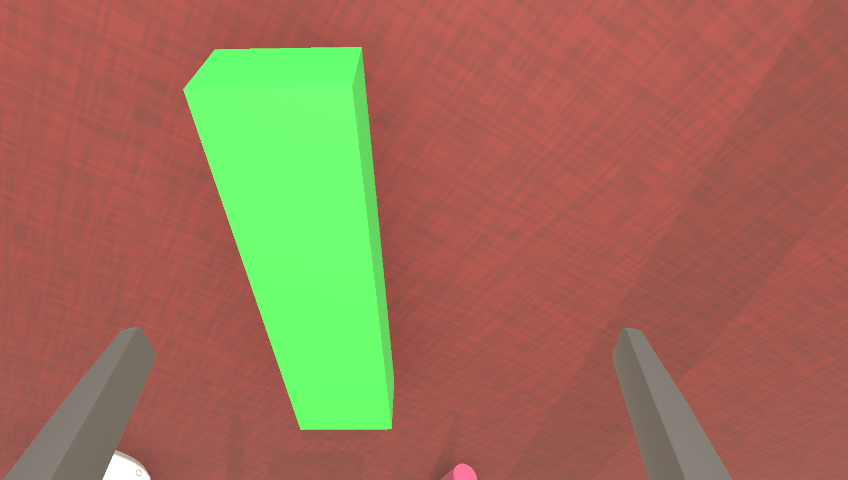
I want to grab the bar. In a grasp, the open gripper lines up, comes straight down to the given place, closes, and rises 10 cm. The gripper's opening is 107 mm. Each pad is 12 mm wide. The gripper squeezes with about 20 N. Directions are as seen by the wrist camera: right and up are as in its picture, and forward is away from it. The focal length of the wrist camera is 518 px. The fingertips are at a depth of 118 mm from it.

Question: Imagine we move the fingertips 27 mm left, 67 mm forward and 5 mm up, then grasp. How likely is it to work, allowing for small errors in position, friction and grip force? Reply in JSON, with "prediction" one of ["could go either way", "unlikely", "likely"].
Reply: {"prediction": "likely"}
